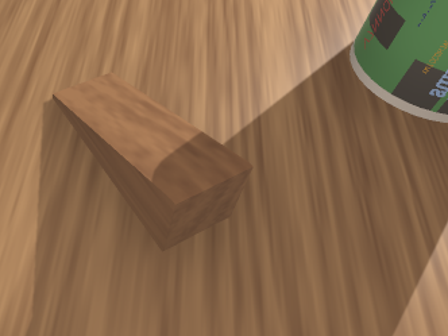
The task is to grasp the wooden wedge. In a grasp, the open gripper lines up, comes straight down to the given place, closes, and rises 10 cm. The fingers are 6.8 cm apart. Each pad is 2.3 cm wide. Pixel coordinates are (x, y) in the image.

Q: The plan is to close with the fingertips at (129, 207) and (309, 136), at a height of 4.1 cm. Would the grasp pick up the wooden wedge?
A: No.
